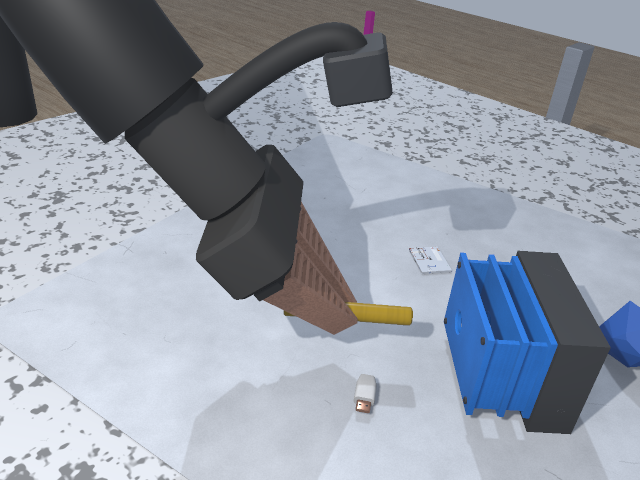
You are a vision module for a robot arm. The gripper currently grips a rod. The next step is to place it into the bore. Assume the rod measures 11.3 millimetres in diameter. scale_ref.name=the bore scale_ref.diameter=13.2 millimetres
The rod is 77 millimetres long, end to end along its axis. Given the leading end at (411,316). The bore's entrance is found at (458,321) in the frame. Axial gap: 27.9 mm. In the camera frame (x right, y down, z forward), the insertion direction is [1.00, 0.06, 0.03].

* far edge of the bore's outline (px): (455,321)
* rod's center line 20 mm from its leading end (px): (378,313)
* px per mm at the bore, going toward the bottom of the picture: 1.7
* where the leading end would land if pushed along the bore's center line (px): (457,319)
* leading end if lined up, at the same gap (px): (412,319)
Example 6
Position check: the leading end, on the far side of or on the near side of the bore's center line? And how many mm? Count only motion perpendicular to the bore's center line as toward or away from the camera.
Unclear from this view: somewhere between 2.0 mm to the near side and 8.0 mm to the far side. I'd look again from closer, or from another side.
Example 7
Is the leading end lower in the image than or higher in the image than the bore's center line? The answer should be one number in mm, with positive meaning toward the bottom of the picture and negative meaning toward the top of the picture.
-1.5
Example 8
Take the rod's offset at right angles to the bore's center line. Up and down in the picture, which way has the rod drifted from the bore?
Up
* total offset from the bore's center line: 3.3 mm
